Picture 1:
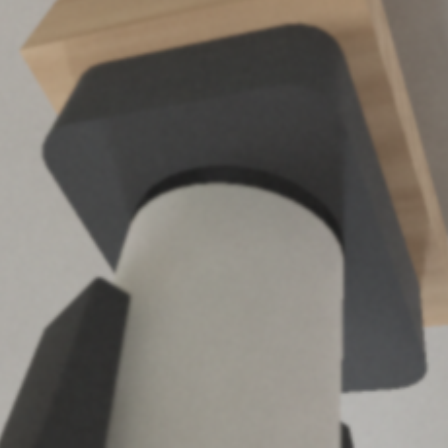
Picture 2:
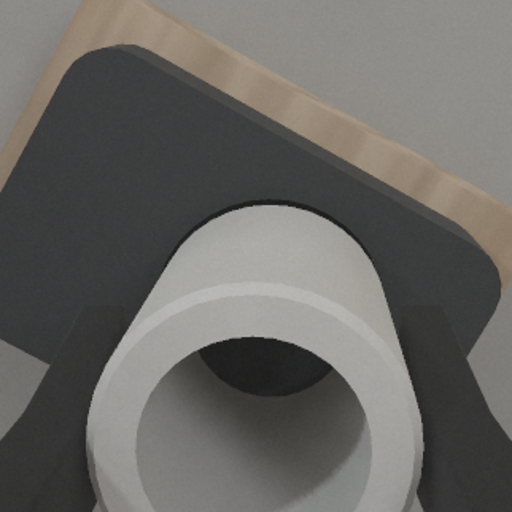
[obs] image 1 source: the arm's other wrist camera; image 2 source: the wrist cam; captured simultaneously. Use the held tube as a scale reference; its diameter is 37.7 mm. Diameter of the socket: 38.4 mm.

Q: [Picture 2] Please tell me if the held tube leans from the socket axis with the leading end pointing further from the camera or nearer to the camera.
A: further
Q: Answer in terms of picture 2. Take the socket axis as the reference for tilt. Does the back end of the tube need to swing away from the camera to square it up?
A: Yes
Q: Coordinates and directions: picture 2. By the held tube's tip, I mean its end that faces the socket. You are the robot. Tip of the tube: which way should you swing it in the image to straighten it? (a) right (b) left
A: b
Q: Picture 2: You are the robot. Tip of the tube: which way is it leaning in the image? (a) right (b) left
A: a
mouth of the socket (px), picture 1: (237, 243)
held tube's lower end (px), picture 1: (234, 257)
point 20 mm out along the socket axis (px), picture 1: (217, 353)
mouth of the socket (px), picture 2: (269, 312)
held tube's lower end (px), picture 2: (270, 319)
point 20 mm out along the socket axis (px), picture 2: (269, 359)
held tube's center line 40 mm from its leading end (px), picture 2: (257, 424)
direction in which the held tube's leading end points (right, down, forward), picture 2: [0.02, -0.10, 0.99]
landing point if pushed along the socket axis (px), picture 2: (270, 313)
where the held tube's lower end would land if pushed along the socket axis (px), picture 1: (237, 243)
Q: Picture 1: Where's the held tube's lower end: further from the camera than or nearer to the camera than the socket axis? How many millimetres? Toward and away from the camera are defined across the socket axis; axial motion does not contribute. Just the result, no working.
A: 0 mm
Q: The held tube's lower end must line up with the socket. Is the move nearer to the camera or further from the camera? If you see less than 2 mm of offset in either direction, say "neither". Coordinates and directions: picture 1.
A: neither
